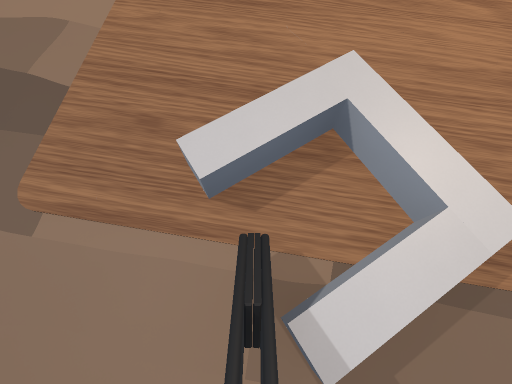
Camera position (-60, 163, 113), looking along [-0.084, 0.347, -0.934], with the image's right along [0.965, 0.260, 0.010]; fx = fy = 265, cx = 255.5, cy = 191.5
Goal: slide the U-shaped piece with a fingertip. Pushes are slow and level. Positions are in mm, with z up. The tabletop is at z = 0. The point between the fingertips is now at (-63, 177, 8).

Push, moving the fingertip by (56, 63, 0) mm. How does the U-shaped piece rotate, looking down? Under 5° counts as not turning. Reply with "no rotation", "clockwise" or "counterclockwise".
no rotation

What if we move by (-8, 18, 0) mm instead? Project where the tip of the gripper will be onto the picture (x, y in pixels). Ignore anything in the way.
(245, 205)
